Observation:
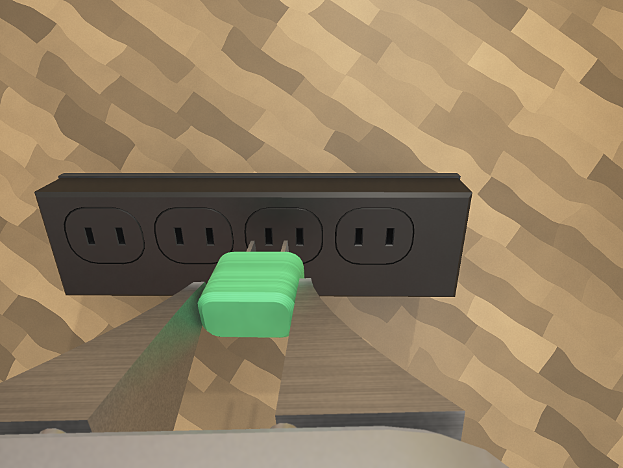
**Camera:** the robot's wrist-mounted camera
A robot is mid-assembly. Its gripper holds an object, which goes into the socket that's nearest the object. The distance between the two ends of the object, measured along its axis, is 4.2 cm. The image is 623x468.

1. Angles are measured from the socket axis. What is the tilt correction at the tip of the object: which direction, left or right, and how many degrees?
Left, 3°
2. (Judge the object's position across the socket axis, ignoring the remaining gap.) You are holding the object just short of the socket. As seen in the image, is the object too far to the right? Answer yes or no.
No
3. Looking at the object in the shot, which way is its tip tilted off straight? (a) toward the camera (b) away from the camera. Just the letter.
a
